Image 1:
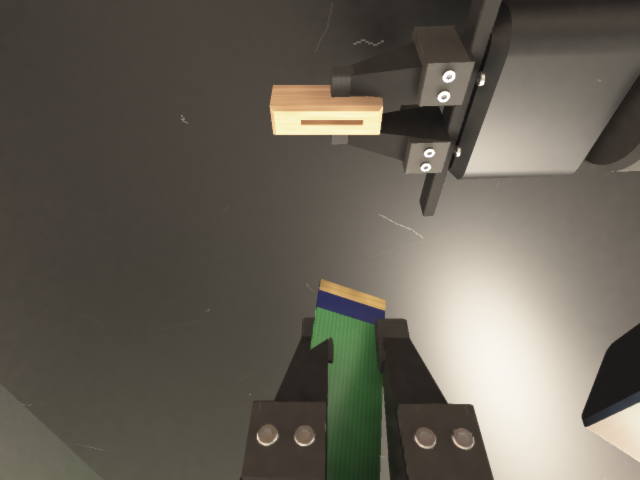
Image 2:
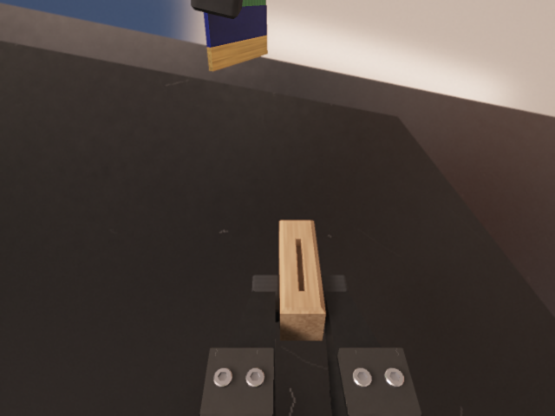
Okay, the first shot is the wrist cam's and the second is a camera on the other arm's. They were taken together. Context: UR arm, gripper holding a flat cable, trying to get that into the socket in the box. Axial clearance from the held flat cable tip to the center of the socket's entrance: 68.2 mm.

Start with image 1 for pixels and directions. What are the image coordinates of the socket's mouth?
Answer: [331, 122]

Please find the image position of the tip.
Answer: [353, 290]

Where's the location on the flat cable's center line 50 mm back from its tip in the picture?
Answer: [338, 461]

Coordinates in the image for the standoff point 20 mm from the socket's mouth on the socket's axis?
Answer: [331, 155]

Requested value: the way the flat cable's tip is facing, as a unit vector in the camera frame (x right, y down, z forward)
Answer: [0.12, -0.79, 0.60]

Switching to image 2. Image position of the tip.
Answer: [242, 61]

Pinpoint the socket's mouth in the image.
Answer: [300, 262]

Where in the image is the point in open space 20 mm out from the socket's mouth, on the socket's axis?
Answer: [302, 217]

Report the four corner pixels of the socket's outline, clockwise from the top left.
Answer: [295, 238], [301, 238], [305, 290], [299, 290]

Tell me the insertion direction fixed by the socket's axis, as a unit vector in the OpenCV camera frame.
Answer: [0.00, 0.79, 0.61]

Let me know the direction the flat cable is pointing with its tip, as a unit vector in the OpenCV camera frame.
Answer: [0.00, 0.85, 0.52]

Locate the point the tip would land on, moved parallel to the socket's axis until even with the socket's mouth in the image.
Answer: [254, 278]

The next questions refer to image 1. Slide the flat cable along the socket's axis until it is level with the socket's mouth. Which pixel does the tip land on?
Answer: [348, 152]

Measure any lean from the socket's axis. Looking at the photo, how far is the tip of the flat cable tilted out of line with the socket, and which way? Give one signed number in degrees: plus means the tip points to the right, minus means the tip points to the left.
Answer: 6°

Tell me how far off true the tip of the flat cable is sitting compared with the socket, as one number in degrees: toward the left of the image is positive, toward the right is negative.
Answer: -6°

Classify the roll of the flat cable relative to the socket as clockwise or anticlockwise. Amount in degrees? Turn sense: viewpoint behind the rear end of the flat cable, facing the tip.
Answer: clockwise, 24 degrees

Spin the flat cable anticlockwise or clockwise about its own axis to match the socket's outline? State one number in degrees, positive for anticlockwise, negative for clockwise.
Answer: 24

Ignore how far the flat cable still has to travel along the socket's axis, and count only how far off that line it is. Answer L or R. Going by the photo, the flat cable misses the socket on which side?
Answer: R

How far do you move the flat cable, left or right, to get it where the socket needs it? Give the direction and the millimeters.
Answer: 6.8 mm left

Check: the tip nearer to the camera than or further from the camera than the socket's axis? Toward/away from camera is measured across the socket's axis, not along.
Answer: further

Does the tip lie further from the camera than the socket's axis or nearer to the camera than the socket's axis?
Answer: further

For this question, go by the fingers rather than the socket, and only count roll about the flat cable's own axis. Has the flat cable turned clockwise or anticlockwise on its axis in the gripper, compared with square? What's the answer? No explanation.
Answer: clockwise

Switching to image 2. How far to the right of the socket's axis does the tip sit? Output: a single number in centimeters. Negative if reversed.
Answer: -1.53

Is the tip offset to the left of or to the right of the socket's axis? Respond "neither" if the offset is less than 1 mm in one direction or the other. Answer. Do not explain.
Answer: left
